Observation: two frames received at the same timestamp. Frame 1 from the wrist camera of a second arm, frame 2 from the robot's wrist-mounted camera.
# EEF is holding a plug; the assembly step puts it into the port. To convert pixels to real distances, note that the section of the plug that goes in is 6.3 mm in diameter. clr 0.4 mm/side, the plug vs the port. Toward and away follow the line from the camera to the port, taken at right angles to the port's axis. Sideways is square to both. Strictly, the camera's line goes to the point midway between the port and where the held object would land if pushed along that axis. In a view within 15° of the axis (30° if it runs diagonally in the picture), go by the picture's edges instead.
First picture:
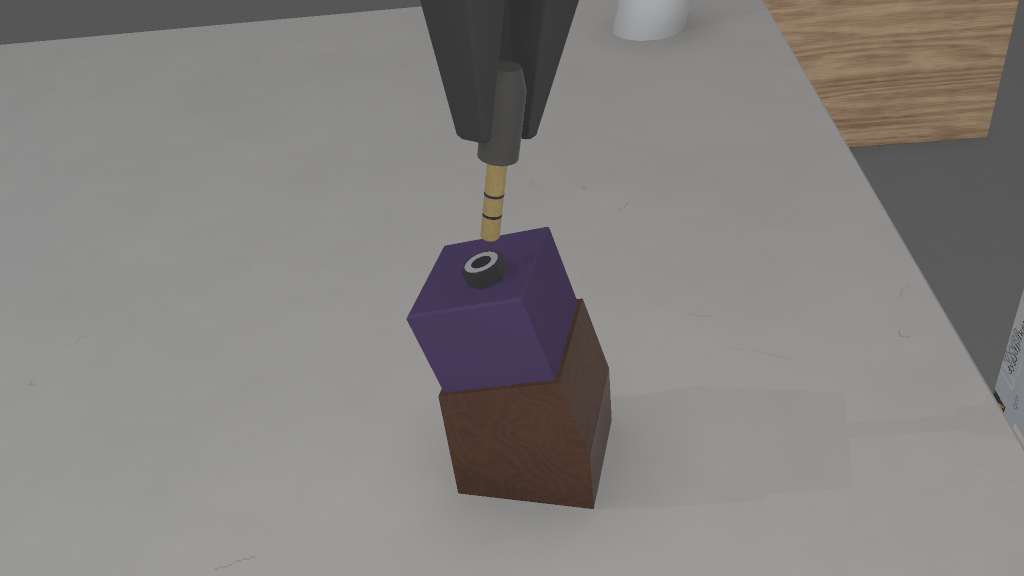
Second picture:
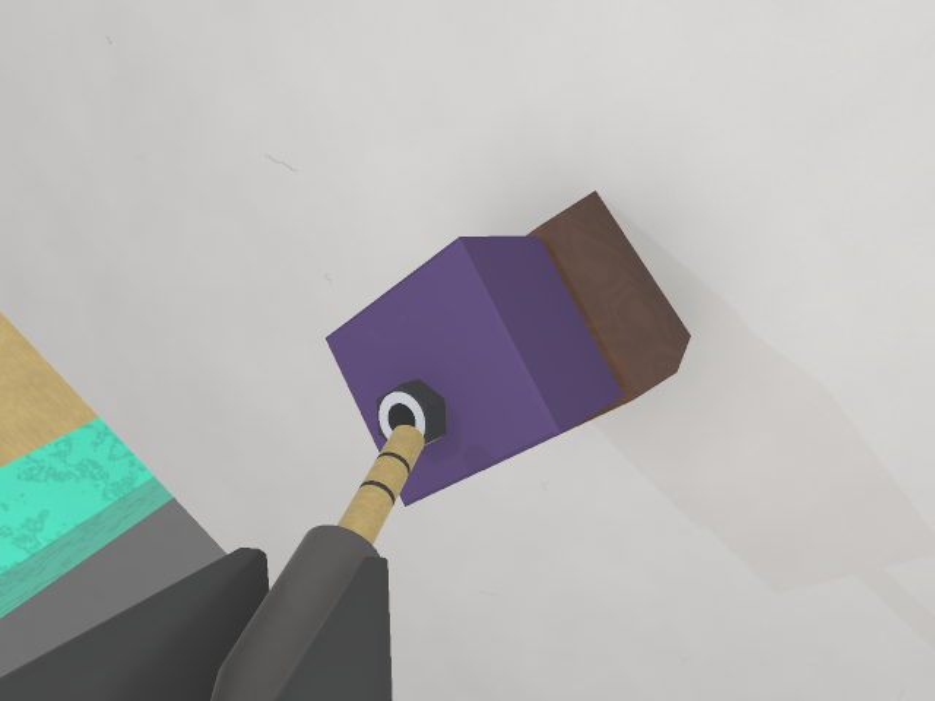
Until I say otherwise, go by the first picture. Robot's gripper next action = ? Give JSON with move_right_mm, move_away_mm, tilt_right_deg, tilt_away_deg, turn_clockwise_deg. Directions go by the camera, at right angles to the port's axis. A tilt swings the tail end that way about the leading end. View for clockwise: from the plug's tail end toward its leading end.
{"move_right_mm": -5.7, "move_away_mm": -2.7, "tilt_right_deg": -24, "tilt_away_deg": 10, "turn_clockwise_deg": 0}
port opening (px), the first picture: (481, 262)
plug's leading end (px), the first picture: (489, 238)
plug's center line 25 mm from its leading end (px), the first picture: (496, 170)
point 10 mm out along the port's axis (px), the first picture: (470, 236)
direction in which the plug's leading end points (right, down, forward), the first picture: [-0.10, 0.81, 0.58]
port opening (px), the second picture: (401, 420)
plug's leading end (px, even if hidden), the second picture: (410, 435)
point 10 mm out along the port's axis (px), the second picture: (368, 433)
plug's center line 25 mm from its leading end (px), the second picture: (356, 532)
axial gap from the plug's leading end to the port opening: 5.4 mm
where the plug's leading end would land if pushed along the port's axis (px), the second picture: (427, 428)
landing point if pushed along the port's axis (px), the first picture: (495, 251)
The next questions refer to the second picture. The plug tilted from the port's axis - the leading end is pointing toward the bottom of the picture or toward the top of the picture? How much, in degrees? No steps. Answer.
25° up
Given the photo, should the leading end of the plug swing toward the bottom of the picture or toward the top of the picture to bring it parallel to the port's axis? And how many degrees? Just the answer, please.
25° down
